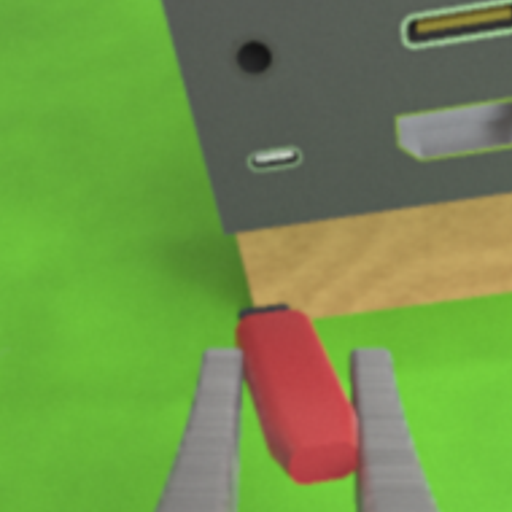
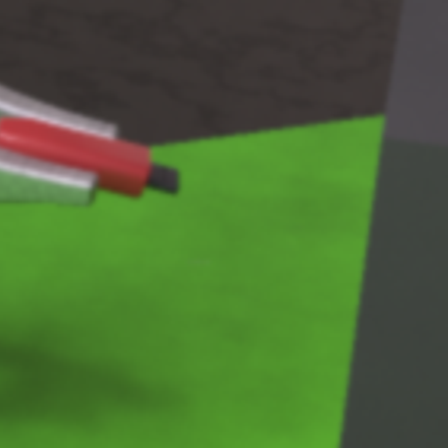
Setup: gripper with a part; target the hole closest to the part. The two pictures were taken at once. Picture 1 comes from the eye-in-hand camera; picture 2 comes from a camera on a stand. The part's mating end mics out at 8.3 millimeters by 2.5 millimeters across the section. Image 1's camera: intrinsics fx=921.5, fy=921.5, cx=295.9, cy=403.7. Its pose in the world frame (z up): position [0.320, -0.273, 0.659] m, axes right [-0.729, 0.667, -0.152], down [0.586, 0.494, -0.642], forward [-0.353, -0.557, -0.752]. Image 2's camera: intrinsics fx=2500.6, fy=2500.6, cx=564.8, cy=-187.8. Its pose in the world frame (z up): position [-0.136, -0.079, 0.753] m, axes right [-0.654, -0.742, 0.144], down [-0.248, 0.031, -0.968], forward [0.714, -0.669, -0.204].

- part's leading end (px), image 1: [263, 312]
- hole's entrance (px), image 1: [274, 159]
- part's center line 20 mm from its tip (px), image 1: [291, 382]
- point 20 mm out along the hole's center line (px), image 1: [277, 228]
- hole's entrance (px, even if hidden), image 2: [373, 216]
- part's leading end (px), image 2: [177, 182]
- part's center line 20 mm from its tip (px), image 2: [83, 158]
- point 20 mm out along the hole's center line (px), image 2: [277, 204]
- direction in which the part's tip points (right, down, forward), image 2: [0.91, 0.29, 0.30]
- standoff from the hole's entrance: 40.9 mm
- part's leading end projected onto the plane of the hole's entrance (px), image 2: [375, 208]
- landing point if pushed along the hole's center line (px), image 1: [260, 157]
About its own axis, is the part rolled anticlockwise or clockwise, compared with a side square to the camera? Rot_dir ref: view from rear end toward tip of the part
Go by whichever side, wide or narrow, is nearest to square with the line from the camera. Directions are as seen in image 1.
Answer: clockwise
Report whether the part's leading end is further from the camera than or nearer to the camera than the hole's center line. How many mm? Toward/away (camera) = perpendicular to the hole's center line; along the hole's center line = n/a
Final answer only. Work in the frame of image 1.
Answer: nearer, 0.6 mm
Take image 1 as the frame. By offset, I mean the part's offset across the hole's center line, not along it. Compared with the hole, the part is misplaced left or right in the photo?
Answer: Left
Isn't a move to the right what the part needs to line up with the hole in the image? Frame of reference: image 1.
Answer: Yes
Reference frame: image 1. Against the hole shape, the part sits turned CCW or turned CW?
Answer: CW
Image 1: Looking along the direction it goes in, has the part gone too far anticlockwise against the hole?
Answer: No
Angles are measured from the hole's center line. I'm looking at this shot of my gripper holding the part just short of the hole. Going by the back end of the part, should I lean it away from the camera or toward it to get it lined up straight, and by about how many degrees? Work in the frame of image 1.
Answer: Away from the camera, 14°
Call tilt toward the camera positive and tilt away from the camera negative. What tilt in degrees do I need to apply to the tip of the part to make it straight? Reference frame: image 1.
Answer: +14°
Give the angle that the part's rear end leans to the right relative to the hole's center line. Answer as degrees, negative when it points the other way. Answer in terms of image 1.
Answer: 11
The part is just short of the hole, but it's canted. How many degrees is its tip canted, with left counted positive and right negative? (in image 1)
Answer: +11°
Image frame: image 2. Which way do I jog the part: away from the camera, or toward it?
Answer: toward
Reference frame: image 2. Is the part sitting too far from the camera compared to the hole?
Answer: Yes
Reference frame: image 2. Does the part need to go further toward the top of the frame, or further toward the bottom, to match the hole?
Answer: Further toward the bottom
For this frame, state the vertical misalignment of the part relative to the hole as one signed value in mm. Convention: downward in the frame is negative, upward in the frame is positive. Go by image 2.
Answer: +1.8 mm
